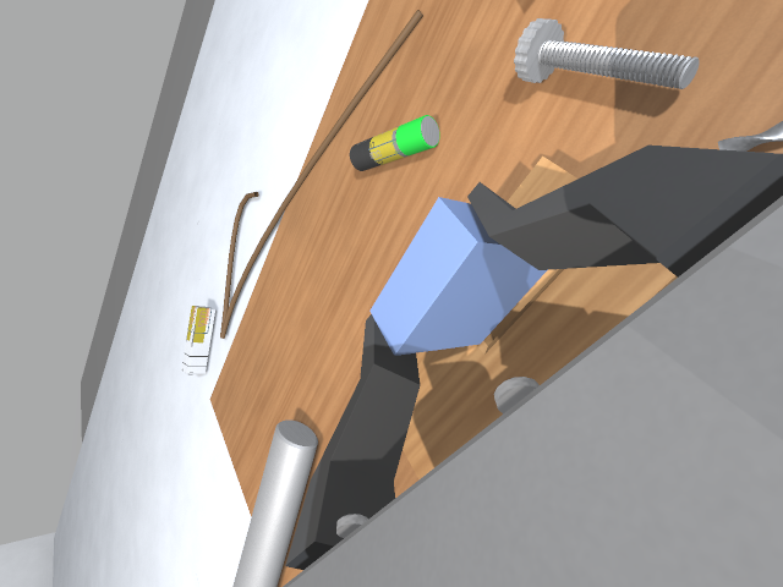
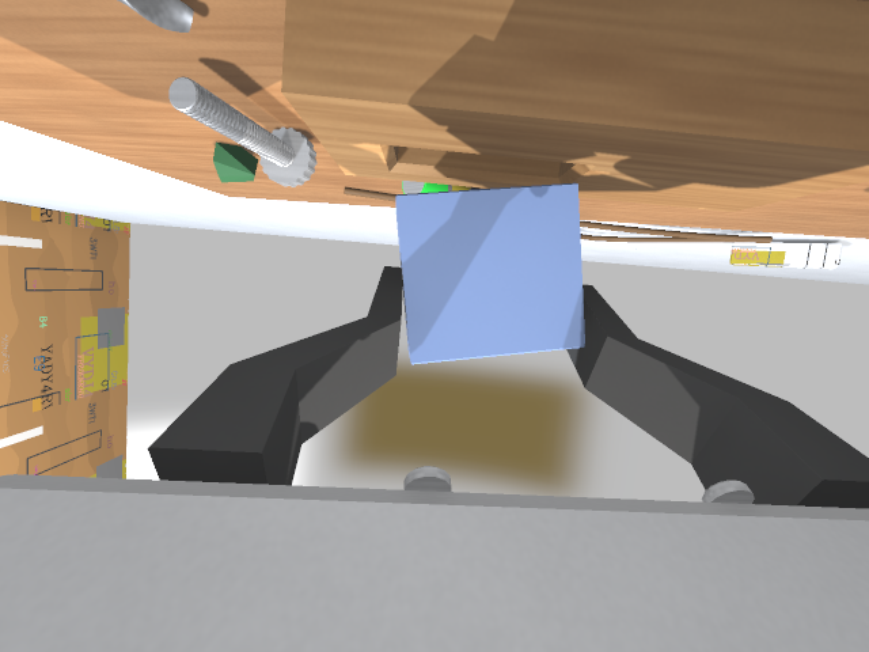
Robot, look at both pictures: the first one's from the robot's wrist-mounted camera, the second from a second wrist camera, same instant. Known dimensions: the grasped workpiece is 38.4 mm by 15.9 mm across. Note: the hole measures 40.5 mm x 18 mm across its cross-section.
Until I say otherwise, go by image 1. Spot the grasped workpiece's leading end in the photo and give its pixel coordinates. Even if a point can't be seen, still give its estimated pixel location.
(502, 283)
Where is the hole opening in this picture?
(507, 280)
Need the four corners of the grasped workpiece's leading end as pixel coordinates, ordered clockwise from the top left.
(526, 215), (564, 252), (480, 344), (454, 307)
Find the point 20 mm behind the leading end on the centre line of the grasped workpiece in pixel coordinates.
(456, 282)
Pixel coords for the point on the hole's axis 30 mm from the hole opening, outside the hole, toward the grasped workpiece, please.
(451, 264)
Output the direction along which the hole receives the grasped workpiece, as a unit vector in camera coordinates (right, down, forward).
[0.70, 0.12, 0.70]
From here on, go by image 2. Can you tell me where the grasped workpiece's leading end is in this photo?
(480, 196)
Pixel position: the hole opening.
(482, 169)
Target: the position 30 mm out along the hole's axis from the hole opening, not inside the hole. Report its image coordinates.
(469, 299)
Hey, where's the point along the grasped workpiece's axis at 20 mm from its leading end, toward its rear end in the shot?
(486, 284)
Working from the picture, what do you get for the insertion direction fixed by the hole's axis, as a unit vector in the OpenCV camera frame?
[0.09, -0.99, -0.10]
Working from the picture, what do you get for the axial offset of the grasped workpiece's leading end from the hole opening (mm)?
6.5
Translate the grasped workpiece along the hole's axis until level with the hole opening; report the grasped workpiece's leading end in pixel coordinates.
(483, 166)
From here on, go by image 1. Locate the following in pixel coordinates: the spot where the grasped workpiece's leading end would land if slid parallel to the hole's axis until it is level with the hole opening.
(512, 286)
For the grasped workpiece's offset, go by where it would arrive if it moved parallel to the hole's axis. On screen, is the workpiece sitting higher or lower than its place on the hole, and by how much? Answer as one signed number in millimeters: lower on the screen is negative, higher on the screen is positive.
-1.2 mm
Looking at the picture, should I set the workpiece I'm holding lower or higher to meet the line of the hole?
higher
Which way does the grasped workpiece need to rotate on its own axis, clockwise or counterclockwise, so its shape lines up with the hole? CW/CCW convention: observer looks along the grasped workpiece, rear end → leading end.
counterclockwise
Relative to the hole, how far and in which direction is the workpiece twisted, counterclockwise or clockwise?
It's twisted 4° clockwise.
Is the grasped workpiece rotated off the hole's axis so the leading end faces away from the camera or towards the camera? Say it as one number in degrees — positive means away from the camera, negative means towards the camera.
-4
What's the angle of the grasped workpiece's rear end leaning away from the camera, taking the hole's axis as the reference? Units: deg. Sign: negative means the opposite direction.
4
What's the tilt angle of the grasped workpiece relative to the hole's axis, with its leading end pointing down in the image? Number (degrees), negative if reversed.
-9
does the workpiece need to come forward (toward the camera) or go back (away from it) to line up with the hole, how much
back, 2.2 mm
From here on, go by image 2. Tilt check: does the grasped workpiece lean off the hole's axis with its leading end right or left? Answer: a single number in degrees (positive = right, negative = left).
-10
